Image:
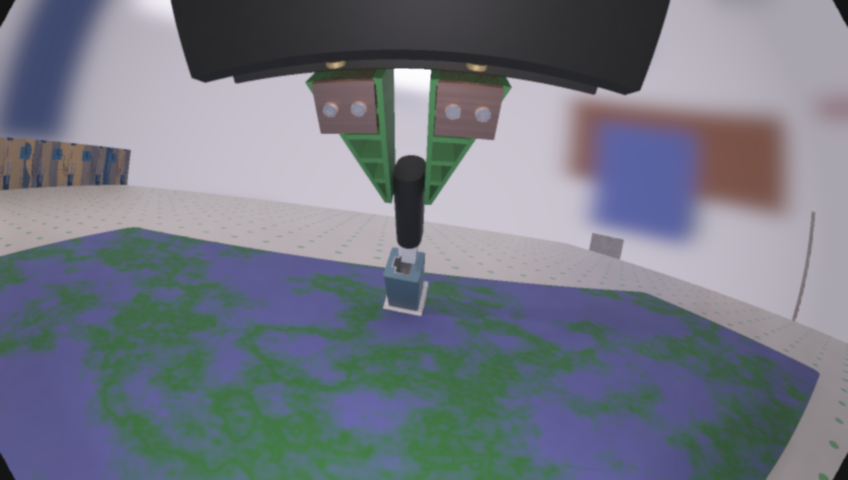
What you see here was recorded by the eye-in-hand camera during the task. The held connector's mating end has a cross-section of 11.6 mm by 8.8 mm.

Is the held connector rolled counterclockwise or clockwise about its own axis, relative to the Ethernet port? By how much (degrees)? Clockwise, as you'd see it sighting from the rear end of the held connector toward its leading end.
Counterclockwise, 1.3°

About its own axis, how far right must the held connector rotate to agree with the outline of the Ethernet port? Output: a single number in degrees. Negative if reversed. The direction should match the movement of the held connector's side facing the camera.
-1.3

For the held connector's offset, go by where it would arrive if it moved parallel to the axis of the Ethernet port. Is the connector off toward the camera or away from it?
away

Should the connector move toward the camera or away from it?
toward
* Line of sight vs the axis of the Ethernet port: 33.9°
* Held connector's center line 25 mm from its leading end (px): (410, 221)
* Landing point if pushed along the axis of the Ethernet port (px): (410, 261)
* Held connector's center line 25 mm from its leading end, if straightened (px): (410, 221)
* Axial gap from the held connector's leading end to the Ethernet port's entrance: 7.2 mm
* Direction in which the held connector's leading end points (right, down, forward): [-0.03, 0.62, 0.79]
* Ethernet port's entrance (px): (404, 263)

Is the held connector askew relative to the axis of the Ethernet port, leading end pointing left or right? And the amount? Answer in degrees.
Left, 0.1°
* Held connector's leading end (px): (410, 253)

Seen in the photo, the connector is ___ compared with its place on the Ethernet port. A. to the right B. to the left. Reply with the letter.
A

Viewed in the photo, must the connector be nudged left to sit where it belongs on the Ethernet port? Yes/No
Yes
